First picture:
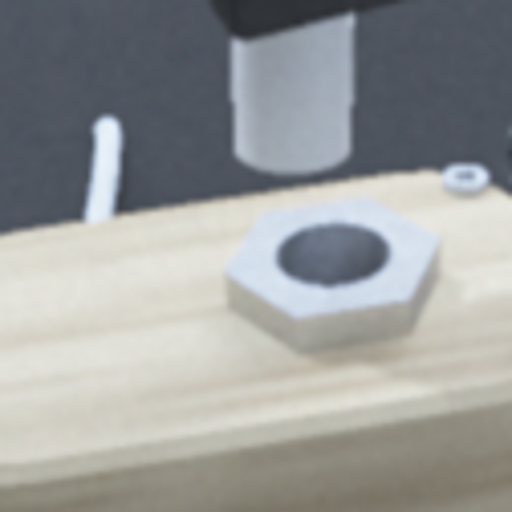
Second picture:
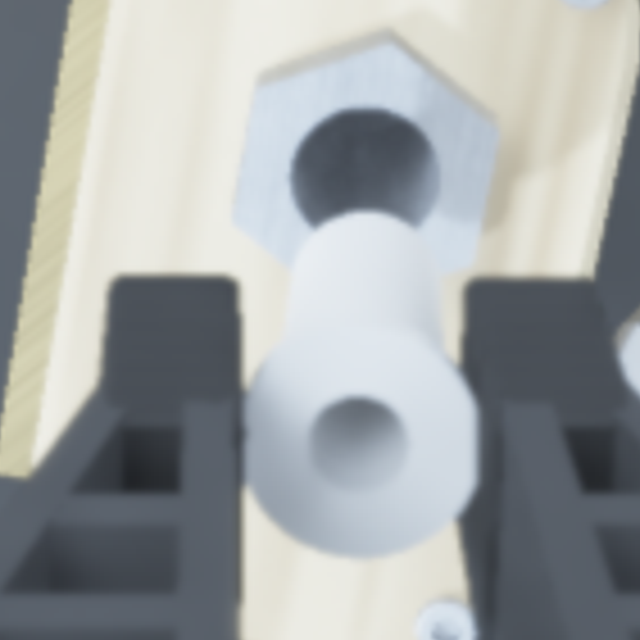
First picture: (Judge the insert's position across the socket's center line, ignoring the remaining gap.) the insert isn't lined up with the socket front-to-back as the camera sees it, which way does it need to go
back, away from the camera
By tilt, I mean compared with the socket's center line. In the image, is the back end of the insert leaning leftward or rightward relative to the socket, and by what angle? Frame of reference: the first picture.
Rightward, 4°
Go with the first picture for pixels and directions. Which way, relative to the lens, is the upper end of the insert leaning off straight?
Away from the lens
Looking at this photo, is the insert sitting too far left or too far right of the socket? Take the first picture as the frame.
It's sitting too far left.
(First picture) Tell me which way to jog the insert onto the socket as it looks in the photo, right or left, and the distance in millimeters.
Right, 3.0 millimeters
